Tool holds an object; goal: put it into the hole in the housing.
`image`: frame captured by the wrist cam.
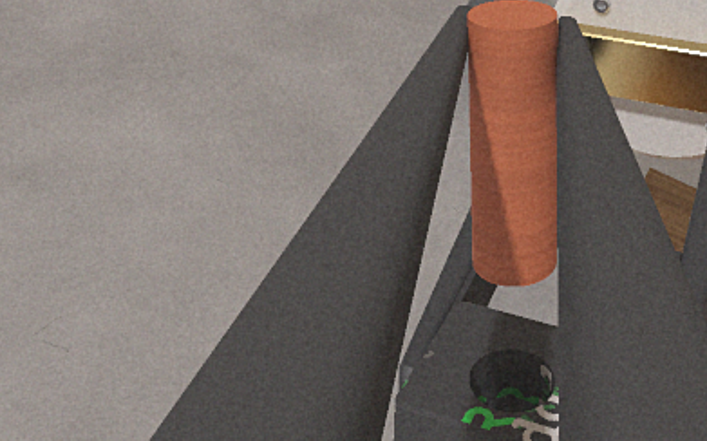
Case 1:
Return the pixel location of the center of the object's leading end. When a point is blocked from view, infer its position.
(514, 259)
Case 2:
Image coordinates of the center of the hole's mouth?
(512, 379)
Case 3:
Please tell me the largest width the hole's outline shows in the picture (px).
86
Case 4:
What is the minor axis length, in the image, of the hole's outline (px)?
63
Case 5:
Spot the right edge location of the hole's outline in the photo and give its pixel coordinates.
(555, 382)
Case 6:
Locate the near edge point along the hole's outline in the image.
(510, 412)
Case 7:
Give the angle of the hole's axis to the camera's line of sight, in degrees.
50
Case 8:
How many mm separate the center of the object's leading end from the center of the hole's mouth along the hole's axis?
20 mm
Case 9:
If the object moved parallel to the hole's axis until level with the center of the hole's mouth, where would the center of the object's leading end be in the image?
(507, 371)
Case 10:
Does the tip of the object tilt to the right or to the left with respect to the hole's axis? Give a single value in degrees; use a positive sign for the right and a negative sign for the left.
+4
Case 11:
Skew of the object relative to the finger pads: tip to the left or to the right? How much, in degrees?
6° right
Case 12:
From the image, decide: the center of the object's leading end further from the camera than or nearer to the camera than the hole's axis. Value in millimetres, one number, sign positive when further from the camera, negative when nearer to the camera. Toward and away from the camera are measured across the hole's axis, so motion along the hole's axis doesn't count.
+2
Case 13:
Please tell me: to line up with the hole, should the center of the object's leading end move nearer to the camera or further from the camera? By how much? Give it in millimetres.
2 mm nearer
